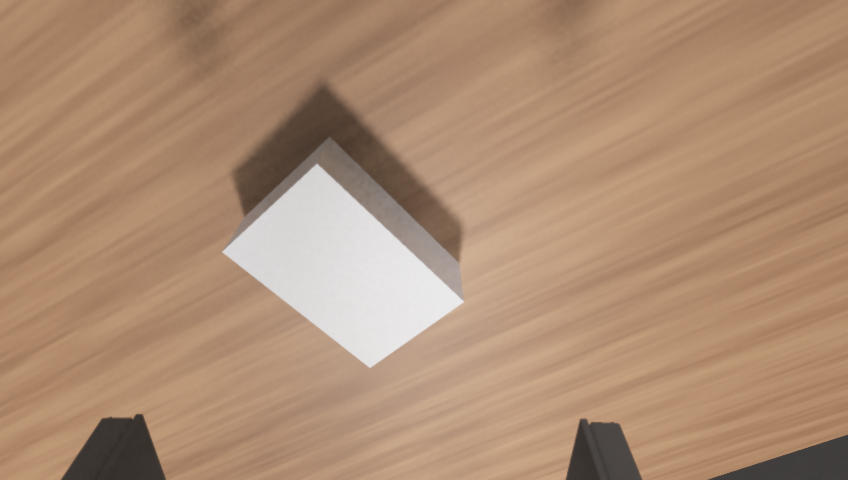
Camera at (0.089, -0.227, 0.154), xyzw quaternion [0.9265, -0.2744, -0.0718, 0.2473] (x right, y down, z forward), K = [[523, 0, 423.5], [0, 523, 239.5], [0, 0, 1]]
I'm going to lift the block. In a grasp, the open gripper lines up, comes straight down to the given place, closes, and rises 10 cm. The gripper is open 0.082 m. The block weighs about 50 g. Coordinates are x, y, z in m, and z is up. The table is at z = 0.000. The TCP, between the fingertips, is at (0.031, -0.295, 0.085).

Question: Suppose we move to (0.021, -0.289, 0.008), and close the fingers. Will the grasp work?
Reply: Yes.
